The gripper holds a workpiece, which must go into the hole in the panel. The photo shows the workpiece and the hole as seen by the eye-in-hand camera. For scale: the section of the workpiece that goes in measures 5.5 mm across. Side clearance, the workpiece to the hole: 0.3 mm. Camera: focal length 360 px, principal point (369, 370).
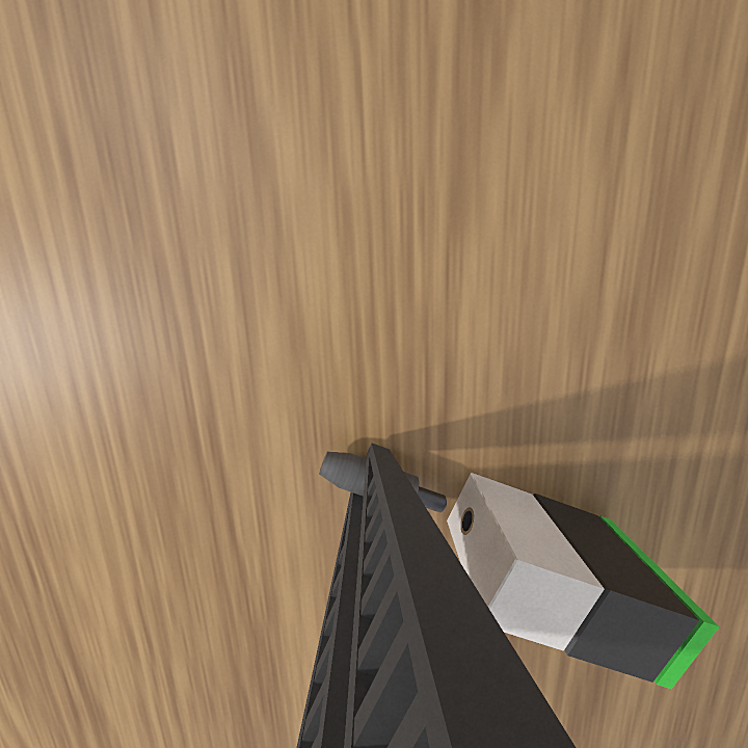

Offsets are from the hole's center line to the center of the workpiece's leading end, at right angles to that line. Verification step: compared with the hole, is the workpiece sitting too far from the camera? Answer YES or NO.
YES
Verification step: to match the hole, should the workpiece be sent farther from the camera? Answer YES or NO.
NO
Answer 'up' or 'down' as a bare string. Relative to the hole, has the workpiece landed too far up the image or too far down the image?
up
